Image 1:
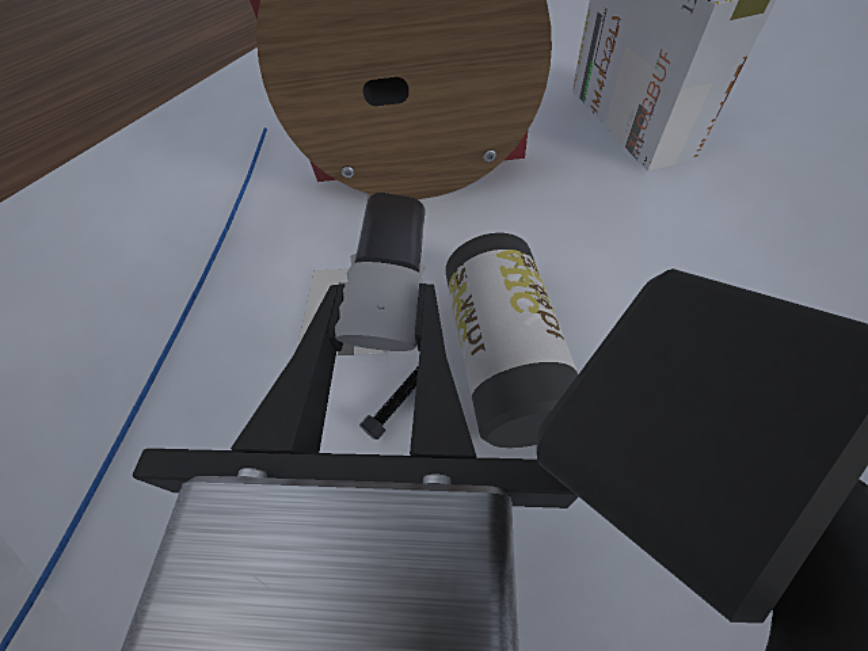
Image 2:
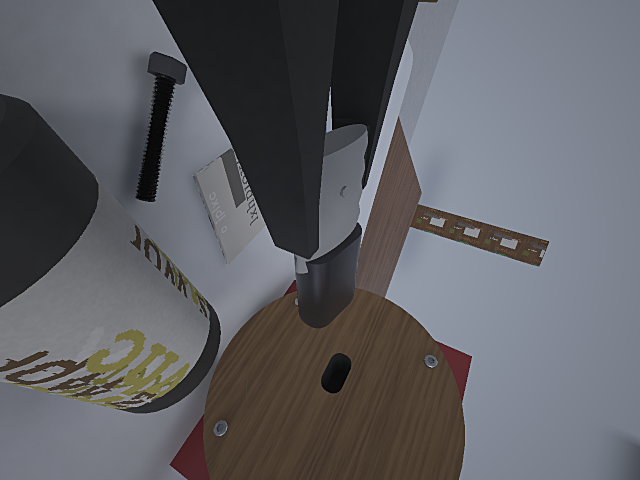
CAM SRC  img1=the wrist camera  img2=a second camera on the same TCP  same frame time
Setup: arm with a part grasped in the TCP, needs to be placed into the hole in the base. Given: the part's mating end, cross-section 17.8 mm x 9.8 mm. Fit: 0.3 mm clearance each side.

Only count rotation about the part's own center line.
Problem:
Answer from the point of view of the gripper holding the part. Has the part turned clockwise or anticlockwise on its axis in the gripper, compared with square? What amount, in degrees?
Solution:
clockwise, 14°
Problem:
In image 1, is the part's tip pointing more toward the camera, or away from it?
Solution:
away
